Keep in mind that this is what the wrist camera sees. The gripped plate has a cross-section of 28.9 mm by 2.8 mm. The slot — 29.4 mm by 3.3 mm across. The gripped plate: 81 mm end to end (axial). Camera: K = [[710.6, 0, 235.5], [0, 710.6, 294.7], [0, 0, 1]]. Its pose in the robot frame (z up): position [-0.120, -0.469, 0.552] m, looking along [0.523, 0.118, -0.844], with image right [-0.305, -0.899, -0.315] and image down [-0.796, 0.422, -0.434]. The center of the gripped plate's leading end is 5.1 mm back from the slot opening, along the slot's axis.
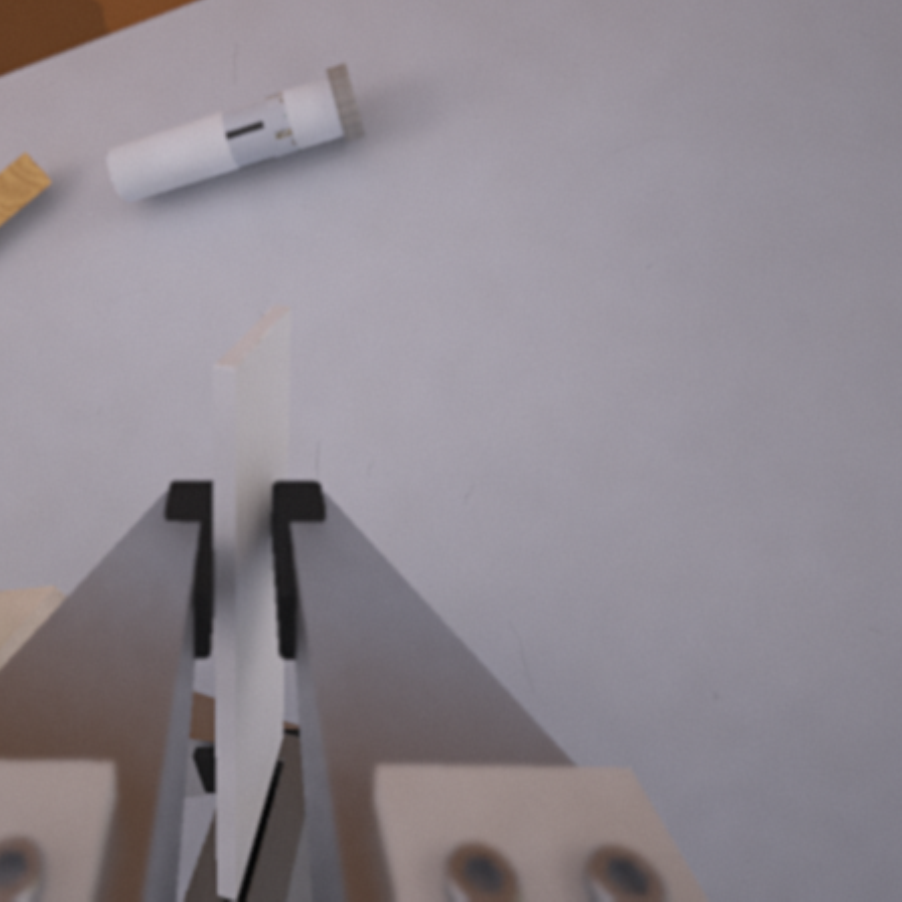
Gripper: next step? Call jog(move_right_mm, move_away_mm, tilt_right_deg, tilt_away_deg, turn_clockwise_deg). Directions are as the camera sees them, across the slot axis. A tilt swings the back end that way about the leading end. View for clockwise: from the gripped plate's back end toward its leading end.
jog(0.0, 0.0, 0, 0, 0)

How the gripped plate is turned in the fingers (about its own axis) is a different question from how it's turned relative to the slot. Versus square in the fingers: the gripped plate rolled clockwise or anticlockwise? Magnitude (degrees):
Clockwise, 16°

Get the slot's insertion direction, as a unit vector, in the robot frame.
[-0.65, 0.43, -0.63]

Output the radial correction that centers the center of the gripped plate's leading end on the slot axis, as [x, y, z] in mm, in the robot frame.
[0.0, 0.0, 0.0]
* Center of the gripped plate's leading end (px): (253, 807)
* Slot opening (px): (253, 832)
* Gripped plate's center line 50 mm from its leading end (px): (255, 534)
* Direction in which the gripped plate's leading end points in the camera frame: [0.00, 0.97, 0.24]
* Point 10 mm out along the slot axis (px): (254, 783)
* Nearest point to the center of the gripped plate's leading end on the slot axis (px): (253, 807)
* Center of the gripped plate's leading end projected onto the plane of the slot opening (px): (253, 832)
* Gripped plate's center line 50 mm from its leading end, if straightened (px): (254, 534)
